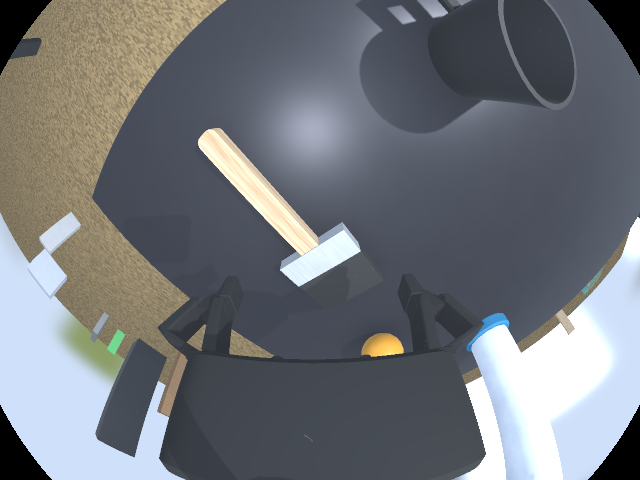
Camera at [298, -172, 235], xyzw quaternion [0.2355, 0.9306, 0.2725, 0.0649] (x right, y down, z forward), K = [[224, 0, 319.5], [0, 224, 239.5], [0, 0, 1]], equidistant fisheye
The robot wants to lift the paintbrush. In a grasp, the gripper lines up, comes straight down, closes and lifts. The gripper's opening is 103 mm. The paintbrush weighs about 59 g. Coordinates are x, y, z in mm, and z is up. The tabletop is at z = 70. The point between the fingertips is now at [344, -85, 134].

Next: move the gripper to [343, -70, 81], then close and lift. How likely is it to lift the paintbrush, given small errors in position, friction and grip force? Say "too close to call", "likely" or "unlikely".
too close to call
